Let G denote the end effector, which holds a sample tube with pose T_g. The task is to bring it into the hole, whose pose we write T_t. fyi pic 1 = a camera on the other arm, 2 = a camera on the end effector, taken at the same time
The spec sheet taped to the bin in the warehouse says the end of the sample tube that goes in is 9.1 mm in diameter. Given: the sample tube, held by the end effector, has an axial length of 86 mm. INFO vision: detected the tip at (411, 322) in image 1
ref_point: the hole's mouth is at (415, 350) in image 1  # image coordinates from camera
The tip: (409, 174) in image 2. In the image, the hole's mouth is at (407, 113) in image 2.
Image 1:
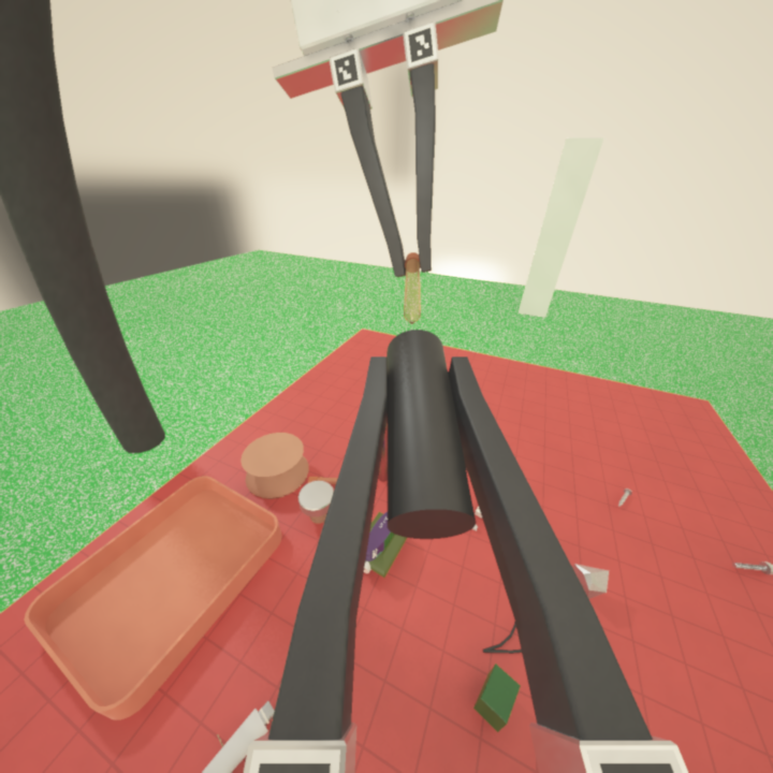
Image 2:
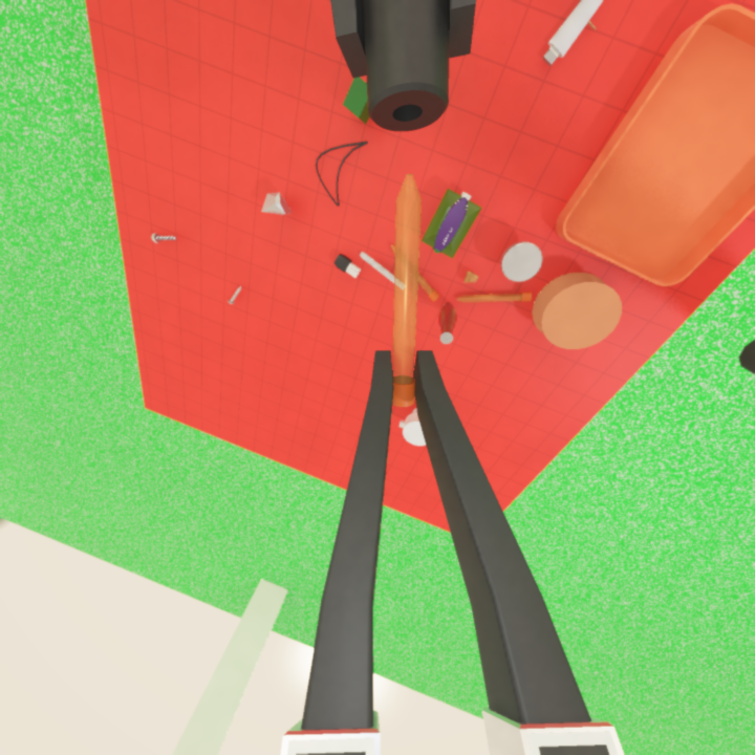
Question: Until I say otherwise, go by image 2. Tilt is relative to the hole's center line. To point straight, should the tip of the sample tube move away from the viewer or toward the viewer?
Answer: away
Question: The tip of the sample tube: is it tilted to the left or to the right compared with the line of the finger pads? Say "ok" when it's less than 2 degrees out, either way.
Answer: ok
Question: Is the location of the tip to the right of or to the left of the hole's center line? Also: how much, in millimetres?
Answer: 0.4 mm right
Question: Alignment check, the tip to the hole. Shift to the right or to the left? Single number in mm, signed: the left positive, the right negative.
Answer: 0.4
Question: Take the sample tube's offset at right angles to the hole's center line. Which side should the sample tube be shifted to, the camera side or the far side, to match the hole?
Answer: The far side, 2.5 mm.
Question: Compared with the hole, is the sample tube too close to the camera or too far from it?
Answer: Too close
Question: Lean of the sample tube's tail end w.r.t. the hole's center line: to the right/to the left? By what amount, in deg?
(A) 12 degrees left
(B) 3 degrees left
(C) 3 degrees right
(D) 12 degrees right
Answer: B
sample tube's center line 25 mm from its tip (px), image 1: (412, 299)
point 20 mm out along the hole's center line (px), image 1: (412, 324)
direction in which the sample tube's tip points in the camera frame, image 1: [-0.07, 0.67, -0.74]
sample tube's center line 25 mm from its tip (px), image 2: (407, 253)
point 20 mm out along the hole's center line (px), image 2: (408, 181)
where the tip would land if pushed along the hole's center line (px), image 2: (408, 109)
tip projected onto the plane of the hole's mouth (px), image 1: (414, 346)
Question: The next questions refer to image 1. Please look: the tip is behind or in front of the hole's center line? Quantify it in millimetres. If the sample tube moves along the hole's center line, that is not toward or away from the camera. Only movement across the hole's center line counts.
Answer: 2.5 mm in front
